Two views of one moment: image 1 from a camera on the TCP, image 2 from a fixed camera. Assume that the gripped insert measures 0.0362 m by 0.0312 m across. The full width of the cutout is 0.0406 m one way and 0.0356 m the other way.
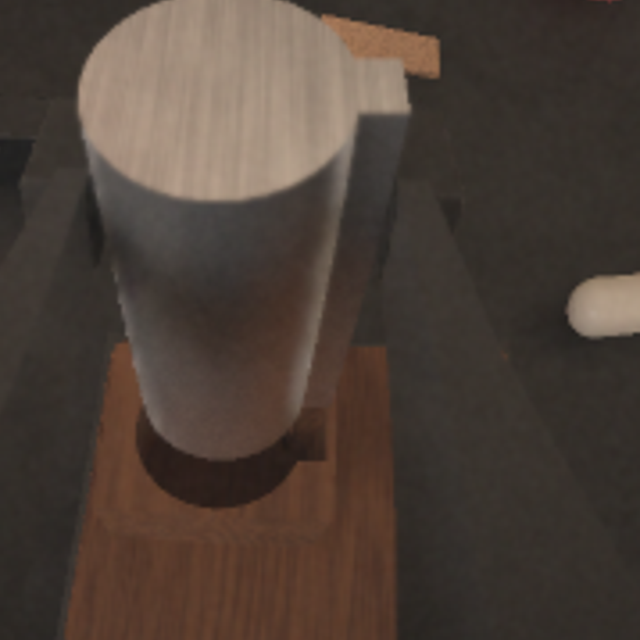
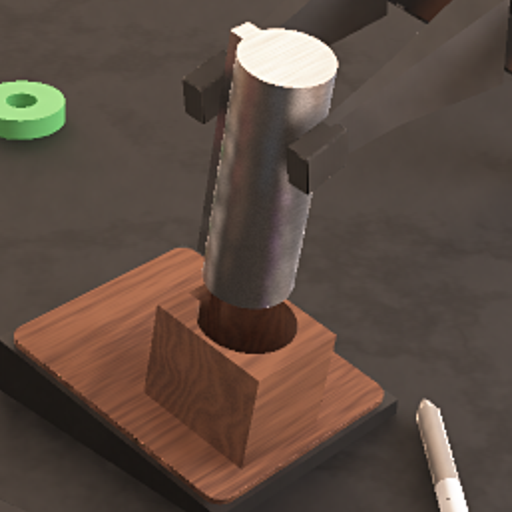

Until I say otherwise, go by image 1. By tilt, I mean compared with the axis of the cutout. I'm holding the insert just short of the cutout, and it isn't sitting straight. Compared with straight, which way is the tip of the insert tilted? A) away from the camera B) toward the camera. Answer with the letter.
B

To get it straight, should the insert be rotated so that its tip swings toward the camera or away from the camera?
Away from the camera

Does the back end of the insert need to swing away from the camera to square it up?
No

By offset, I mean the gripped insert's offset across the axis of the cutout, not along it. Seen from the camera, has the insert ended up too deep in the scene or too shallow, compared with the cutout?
Too deep
